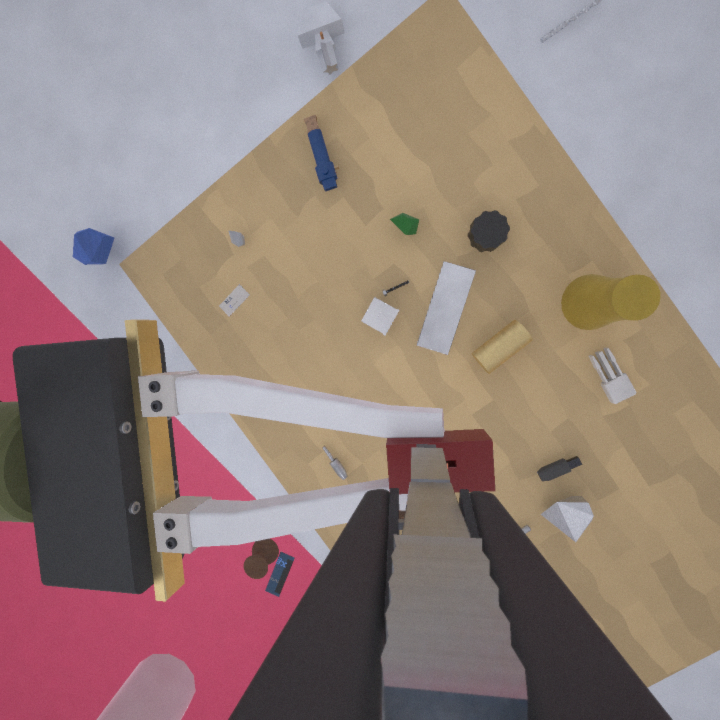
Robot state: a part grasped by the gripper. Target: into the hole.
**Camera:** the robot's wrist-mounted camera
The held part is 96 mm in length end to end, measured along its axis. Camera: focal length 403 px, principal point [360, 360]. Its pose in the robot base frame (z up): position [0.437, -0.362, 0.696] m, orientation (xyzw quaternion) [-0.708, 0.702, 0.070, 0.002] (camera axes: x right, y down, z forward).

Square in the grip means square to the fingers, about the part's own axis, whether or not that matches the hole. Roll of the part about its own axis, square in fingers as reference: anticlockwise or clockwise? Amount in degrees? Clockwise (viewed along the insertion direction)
0 degrees
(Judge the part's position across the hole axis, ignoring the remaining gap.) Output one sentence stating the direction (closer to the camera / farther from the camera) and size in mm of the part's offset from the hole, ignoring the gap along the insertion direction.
The part is 8.7 mm closer to the camera.
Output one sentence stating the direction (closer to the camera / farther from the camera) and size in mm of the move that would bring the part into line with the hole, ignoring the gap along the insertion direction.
Move it 8.7 mm farther from the camera.
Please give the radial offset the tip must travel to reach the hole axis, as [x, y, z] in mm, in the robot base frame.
[-7.1, -7.1, 0.2]
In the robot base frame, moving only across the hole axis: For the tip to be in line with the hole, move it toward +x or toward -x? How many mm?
7.1 mm -x
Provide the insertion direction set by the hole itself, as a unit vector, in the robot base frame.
[-0.03, -0.01, -1.00]
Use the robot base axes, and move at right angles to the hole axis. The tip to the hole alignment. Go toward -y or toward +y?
-y
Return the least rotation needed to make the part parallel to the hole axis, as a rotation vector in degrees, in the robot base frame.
[1, 0, 0]
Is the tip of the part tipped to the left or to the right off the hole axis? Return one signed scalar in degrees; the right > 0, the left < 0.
+1
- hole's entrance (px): [446, 464]
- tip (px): [426, 446]
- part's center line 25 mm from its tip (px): [428, 472]
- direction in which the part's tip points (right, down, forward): [0.13, -0.07, 0.99]
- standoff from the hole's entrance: 4.0 mm
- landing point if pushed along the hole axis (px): [425, 443]
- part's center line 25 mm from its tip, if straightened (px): [431, 472]
